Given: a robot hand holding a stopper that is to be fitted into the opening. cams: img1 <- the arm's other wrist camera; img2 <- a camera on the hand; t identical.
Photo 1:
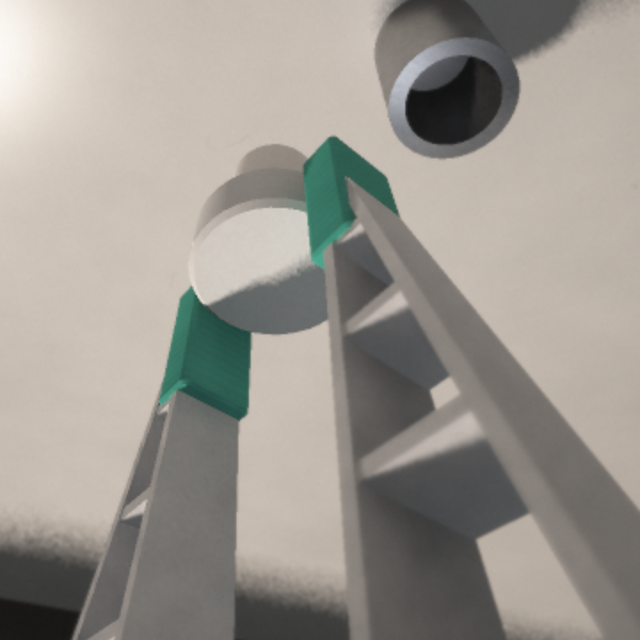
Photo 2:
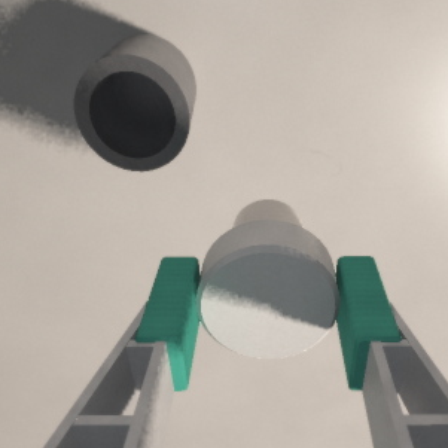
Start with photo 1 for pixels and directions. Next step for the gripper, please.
Tilt the stopper's tail end 3° left and 3° away from the camera, pivoting on its tip. Move the stopper 0.0378 m right. Then slide it straight in.
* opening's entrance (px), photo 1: (453, 102)
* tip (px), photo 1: (274, 183)
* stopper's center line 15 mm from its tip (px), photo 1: (274, 224)
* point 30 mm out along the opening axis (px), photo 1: (489, 179)
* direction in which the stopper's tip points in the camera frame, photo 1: [0.00, -0.60, 0.80]
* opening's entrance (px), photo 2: (132, 117)
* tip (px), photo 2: (267, 231)
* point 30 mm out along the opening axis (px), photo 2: (107, 163)
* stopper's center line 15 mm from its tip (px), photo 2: (267, 266)
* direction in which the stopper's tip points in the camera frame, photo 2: [0.00, -0.60, 0.80]
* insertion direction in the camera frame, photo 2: [-0.07, -0.59, 0.80]
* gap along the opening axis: 0.0171 m
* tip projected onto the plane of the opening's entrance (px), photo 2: (263, 201)
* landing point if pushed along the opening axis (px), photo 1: (277, 141)
